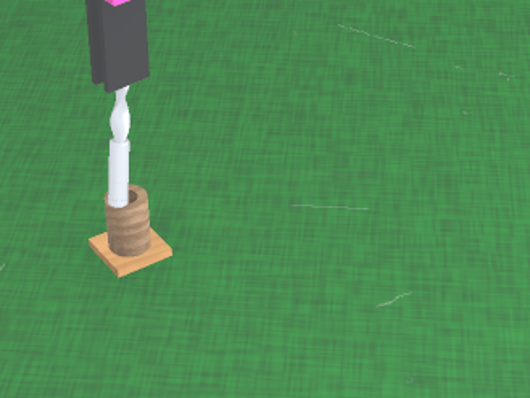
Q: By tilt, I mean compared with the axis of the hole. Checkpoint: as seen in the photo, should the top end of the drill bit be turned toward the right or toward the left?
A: left
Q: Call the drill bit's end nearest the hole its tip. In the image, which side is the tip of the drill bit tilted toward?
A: Left
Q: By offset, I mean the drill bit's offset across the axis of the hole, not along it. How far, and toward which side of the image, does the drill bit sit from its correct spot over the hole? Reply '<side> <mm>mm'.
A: left 4.1mm
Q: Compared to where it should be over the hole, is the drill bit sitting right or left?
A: left
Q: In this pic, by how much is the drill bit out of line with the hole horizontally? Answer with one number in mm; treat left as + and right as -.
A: +4.1 mm
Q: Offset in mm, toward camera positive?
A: 6.7 mm
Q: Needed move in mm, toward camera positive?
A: -6.7 mm
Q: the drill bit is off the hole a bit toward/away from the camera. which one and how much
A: toward, 6.7 mm
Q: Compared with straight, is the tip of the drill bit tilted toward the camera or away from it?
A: The tip is tilted 9.6° toward the camera.
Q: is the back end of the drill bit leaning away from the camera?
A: yes
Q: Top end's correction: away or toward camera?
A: toward
